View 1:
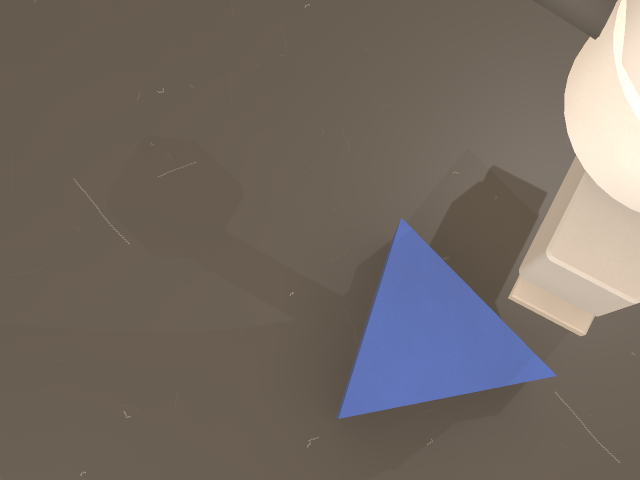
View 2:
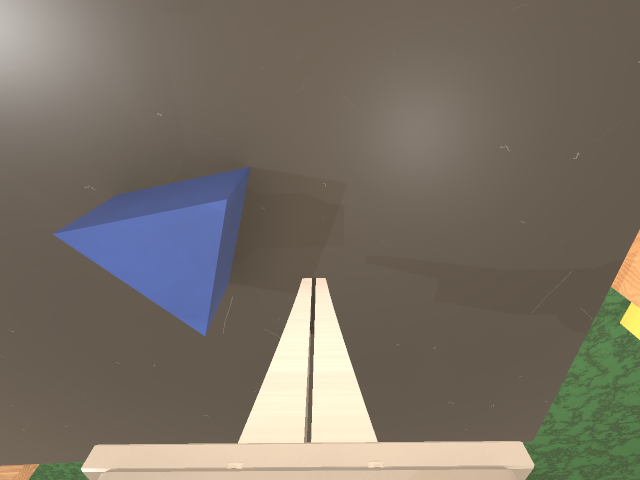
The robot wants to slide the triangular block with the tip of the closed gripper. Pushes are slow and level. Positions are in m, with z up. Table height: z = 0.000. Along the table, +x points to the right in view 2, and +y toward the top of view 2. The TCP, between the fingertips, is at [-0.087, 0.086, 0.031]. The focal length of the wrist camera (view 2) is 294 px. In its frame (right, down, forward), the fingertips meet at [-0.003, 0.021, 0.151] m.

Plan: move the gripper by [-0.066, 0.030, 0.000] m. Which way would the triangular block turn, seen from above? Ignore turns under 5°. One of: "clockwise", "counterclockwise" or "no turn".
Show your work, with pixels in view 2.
The push goes from [314, 280] to [171, 229].
In view 2, it goes mostly left.
The center of mass is at [183, 238]. Projected to the push's height, it's at [176, 248].
The push's line passes above the center of mass.
Pushing left, above the center of mass, turns it counterclockwise.
Answer: counterclockwise
